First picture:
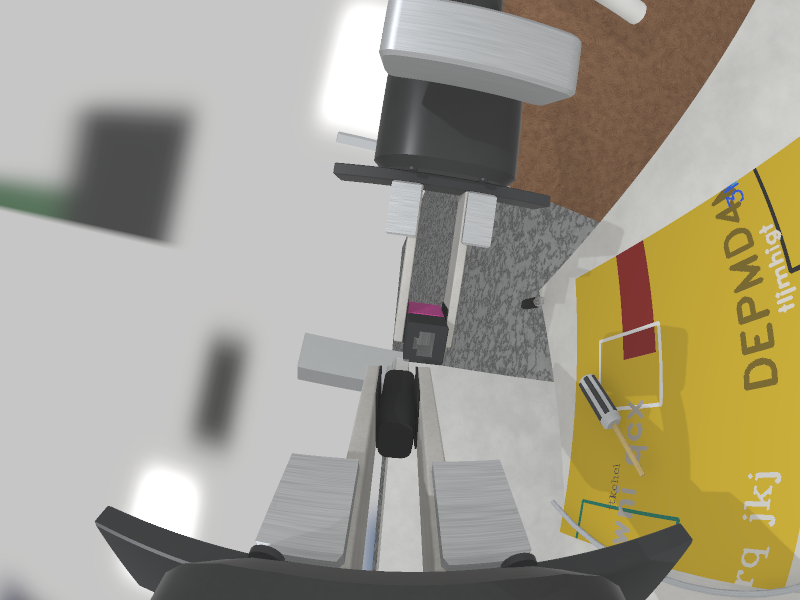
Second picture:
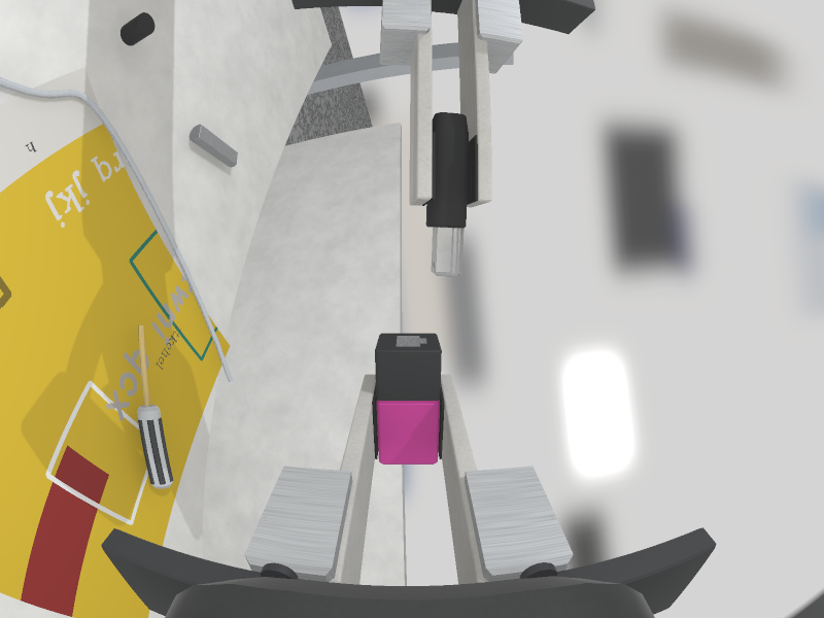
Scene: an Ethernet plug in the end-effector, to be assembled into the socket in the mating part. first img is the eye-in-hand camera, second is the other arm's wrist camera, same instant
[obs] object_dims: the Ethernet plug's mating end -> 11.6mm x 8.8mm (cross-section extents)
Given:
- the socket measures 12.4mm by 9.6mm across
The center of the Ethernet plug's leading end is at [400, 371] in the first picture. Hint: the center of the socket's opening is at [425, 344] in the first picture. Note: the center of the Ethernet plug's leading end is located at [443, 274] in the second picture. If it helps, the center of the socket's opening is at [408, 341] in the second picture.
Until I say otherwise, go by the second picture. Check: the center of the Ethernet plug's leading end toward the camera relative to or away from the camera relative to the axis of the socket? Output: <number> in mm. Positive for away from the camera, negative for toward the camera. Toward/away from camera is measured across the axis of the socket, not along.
+6.3
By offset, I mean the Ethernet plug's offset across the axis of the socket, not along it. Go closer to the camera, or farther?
Closer.
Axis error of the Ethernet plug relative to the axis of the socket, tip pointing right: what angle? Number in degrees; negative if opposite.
-1.5
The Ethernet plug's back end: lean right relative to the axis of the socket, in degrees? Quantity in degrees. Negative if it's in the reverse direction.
+1.5
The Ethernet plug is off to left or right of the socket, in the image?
Right
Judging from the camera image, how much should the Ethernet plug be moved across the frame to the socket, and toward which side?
11.0 mm toward the left
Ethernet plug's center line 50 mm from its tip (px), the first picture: [395, 439]
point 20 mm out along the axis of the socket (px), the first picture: [428, 361]
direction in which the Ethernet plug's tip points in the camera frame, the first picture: [0.02, -0.20, 0.98]
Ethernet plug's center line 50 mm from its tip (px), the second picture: [448, 121]
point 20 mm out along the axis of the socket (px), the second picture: [408, 277]
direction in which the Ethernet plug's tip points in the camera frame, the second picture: [-0.03, 0.98, 0.20]
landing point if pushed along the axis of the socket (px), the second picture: [442, 336]
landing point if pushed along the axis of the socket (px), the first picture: [400, 352]
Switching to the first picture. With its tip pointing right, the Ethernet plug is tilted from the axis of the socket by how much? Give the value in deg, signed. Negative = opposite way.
+1.0
